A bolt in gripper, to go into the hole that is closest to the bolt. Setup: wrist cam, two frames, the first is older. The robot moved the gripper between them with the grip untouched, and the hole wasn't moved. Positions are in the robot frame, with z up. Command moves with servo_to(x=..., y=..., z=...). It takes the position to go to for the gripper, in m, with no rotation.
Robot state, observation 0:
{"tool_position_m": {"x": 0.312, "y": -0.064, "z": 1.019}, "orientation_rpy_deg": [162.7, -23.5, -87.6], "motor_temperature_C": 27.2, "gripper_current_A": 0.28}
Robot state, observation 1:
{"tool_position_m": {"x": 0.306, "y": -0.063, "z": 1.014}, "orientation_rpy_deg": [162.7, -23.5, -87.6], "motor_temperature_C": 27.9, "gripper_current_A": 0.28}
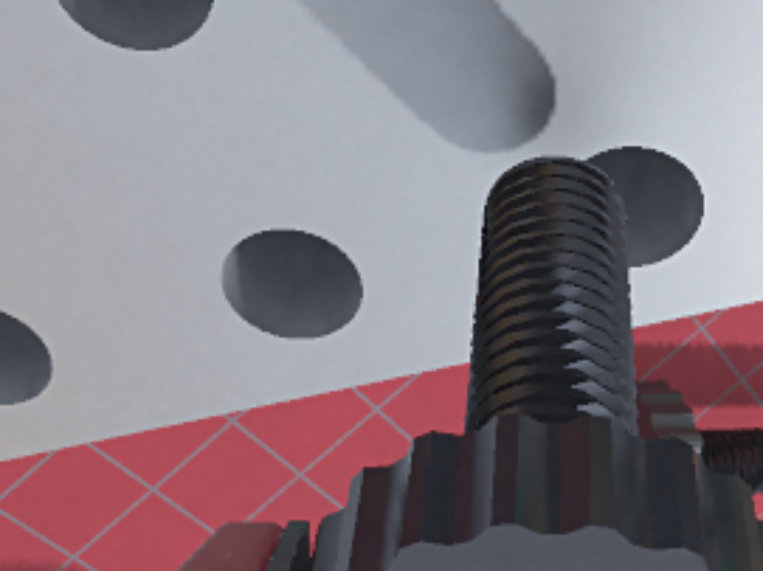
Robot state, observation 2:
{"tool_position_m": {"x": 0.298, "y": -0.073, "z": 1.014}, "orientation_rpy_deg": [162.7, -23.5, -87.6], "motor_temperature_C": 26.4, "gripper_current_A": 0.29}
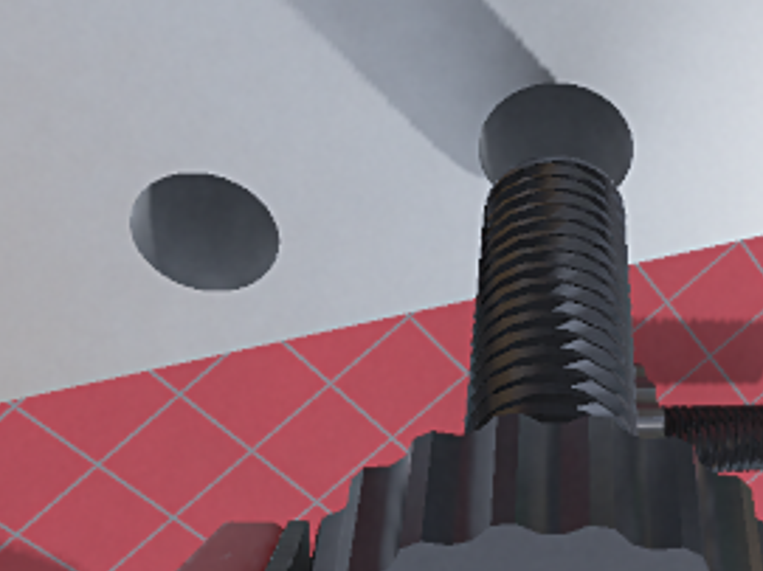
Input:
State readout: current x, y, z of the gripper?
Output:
{"x": 0.298, "y": -0.073, "z": 1.014}
